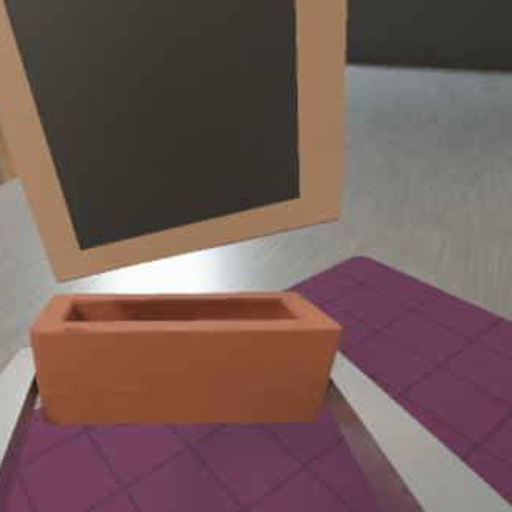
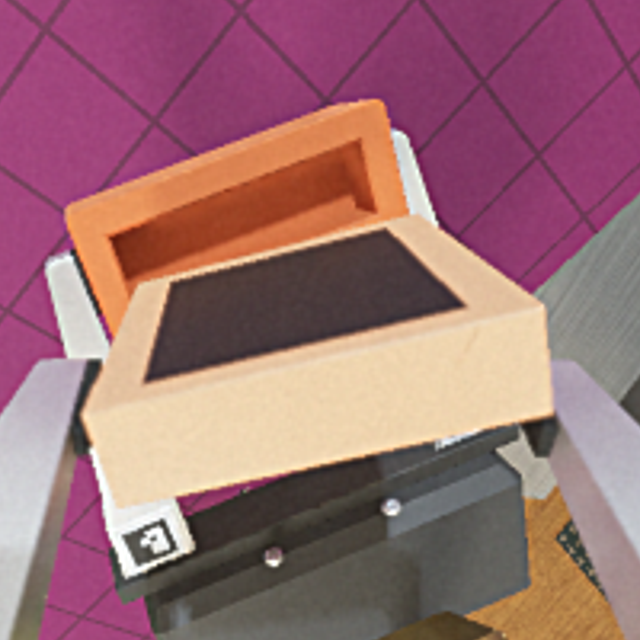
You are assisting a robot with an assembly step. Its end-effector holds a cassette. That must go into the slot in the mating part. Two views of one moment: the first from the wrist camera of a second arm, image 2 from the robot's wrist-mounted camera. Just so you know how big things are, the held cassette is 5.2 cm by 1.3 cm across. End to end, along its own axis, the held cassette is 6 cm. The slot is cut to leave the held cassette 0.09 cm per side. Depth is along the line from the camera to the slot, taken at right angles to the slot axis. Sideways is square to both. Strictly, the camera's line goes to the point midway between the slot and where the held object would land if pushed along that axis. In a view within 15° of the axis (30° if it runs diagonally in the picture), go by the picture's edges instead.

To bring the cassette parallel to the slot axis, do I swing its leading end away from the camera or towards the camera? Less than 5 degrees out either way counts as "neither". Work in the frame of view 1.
neither

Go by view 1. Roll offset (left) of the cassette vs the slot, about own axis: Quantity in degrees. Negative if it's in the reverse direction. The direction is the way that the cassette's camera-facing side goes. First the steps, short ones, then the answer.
Across its leading end, its midline runs from (64, 275) to (326, 214)
Matched to the slot, that would run from (62, 277) to (322, 213)
So it's rolled about 4° left
=> 4

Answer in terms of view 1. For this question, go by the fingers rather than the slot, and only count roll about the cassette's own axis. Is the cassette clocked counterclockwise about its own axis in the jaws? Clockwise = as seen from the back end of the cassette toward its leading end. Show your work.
Across its leading end, its midline runs from (64, 275) to (326, 214)
Square in the fingers, that would run from (75, 266) to (335, 220)
So it's rolled about 14° counterclockwise
=> Yes

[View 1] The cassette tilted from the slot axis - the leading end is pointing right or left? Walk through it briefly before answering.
Leading end at (187, 246)
30 mm back along its center line: (155, 55)
If it were straight, that would be at (197, 49)
The difference has a component of 42.2 px left
At about 6.33 px/mm, that's 42.2 / 6.33 = 6.7 mm
Its back end leans asin(6.7 / 30) = 13° that way, so its leading end points right
=> Right

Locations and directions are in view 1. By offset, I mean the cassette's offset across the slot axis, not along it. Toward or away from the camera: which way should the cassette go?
Away from the camera

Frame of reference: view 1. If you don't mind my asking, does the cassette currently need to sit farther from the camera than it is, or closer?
farther

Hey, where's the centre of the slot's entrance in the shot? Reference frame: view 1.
(179, 308)

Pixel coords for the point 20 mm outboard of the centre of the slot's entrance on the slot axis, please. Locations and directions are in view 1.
(184, 219)

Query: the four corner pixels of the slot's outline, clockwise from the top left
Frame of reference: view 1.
(73, 300), (280, 298), (303, 318), (63, 320)

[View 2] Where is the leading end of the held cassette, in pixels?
(282, 282)

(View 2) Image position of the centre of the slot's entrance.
(248, 224)

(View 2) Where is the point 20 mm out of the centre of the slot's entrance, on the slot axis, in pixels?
(274, 235)

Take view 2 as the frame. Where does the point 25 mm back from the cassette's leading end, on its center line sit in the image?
(293, 323)

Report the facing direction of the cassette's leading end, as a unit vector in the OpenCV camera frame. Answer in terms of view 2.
[0.01, -0.41, 0.91]

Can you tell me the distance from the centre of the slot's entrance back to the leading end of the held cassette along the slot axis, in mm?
16.1

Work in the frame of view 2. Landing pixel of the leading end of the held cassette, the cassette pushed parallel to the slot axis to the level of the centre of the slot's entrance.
(261, 269)

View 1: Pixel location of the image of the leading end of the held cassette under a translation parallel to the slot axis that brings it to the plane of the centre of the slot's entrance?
(183, 323)

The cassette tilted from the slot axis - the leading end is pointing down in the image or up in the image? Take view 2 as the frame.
Up
